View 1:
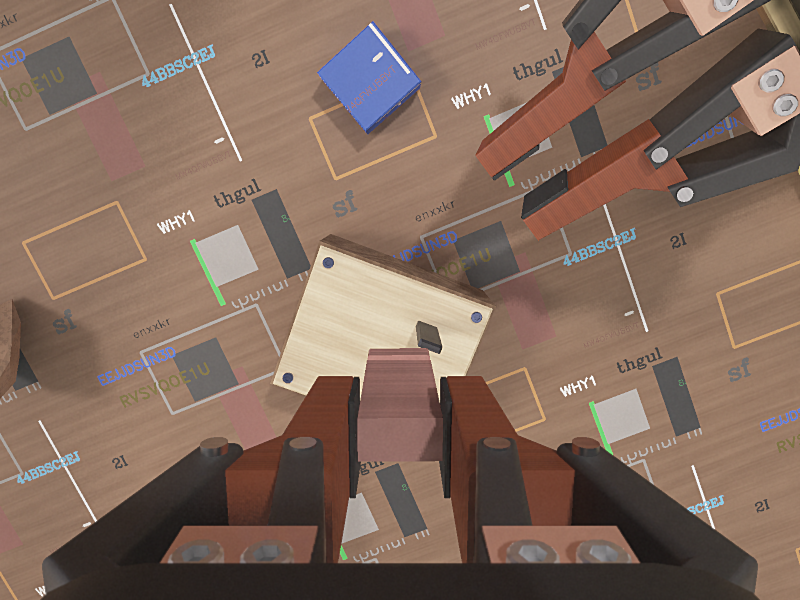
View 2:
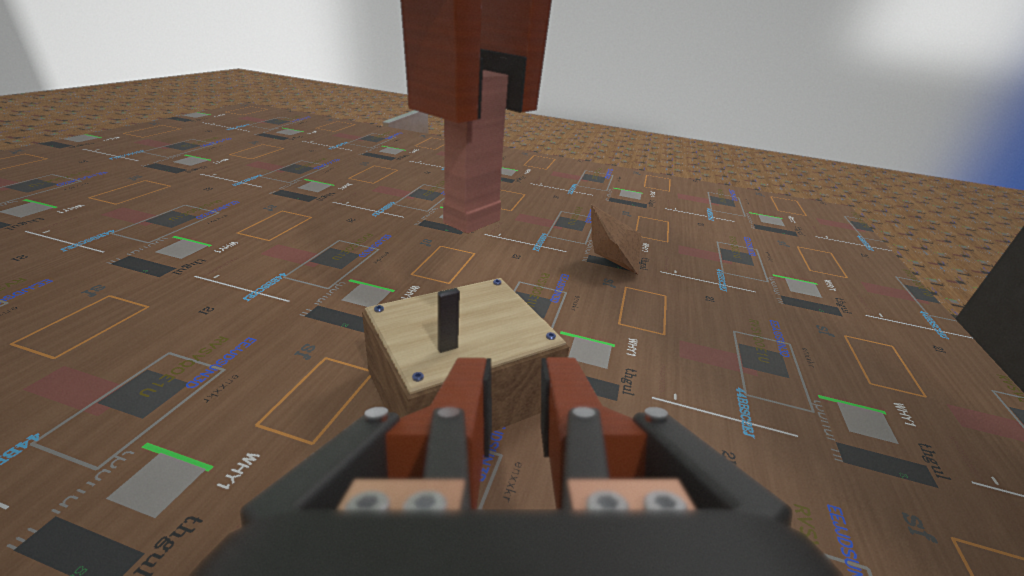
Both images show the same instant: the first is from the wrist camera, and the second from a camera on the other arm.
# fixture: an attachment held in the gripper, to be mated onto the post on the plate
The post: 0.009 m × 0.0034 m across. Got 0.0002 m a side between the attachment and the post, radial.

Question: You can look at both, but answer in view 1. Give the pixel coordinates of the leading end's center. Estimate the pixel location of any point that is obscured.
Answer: (398, 368)
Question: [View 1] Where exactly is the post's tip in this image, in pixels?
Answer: (430, 346)
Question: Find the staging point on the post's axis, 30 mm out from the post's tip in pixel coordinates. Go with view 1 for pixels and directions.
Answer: (435, 372)
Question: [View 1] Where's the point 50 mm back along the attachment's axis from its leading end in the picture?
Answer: (400, 433)
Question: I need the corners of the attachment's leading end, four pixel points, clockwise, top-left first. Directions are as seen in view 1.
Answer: (368, 348), (428, 347), (428, 388), (369, 388)
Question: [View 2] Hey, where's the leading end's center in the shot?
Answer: (472, 221)
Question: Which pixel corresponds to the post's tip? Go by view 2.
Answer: (448, 290)
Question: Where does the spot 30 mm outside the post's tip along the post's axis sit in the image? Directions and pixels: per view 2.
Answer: (449, 223)
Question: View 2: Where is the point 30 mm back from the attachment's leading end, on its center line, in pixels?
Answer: (474, 144)
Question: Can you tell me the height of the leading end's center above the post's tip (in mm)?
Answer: 27.6 mm
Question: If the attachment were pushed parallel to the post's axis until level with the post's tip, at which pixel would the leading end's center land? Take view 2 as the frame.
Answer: (469, 281)
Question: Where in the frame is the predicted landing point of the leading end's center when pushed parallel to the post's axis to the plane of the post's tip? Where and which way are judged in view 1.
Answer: (398, 345)
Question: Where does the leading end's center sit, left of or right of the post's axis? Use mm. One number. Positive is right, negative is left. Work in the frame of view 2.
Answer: 8.6
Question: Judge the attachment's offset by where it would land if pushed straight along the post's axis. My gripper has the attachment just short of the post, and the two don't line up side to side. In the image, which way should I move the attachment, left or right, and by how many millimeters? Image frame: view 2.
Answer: Left, 8.6 mm
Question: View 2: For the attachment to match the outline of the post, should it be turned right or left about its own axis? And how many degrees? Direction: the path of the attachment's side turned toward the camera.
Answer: Left, 20 degrees
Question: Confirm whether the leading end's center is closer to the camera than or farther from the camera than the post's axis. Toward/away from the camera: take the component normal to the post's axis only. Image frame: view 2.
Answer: Farther
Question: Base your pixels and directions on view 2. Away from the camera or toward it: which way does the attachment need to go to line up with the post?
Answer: toward
